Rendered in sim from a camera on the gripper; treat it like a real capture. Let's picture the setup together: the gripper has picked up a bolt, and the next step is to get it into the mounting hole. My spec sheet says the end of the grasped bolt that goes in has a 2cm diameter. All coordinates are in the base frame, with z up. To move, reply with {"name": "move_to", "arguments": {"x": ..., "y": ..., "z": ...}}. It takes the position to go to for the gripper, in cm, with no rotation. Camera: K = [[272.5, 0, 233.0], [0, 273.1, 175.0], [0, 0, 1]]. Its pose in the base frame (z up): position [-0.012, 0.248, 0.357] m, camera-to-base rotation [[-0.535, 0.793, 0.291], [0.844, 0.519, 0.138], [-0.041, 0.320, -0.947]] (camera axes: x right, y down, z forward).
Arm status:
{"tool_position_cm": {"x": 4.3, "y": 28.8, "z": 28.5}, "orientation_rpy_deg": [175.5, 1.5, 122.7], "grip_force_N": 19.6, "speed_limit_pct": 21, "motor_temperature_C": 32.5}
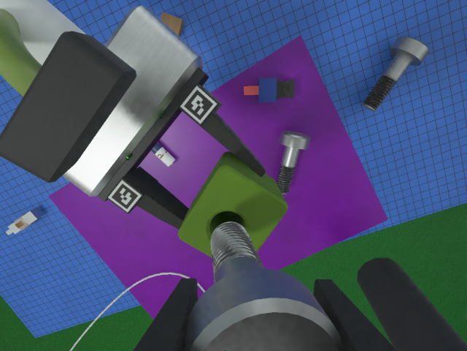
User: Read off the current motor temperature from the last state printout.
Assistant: 32.5 C
